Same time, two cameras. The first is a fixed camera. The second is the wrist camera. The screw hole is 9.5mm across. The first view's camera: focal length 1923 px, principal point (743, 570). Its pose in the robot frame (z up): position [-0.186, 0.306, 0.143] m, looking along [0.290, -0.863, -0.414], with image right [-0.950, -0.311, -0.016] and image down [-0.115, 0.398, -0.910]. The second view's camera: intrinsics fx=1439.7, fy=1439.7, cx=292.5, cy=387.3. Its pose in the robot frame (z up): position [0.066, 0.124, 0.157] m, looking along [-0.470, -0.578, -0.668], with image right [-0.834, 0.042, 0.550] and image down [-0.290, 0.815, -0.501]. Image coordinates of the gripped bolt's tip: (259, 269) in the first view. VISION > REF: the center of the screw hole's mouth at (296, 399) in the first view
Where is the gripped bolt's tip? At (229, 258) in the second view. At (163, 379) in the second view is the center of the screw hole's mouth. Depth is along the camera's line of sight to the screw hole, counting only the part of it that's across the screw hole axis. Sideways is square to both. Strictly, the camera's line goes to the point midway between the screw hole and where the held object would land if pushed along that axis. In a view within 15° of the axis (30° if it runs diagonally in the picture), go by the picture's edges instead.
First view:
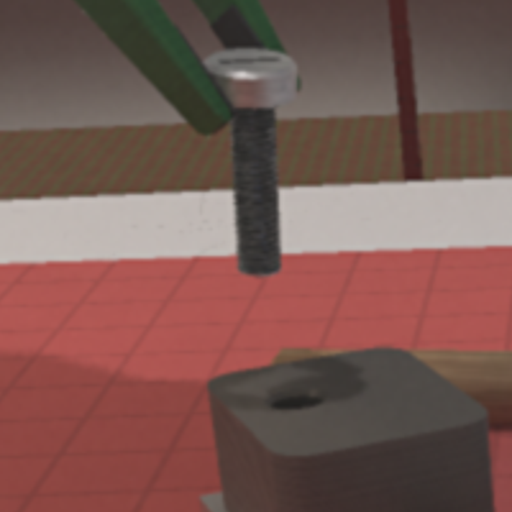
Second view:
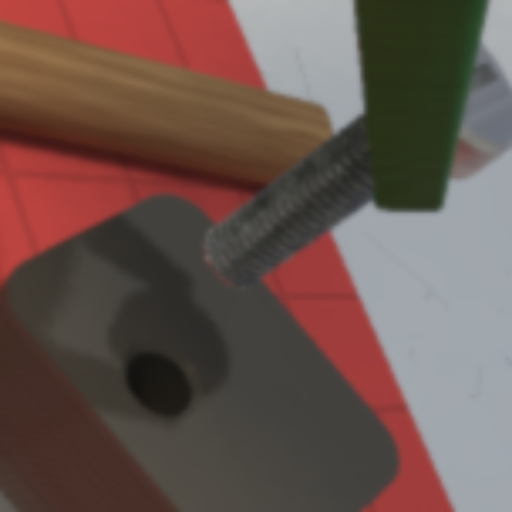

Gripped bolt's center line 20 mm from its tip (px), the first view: (254, 160)
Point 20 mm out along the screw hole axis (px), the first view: (284, 291)
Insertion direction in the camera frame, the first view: [0.02, 0.91, 0.41]
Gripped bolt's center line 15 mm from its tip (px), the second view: (318, 193)
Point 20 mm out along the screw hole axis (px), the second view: (248, 292)
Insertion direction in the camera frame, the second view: [-0.55, 0.50, 0.67]
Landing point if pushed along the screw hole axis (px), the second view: (130, 365)
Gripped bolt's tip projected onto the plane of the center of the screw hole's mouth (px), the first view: (275, 396)

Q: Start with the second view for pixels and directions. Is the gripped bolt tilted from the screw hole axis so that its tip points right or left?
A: Left

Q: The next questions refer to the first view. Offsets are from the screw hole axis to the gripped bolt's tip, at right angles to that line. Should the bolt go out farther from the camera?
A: No

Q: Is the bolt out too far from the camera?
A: Yes
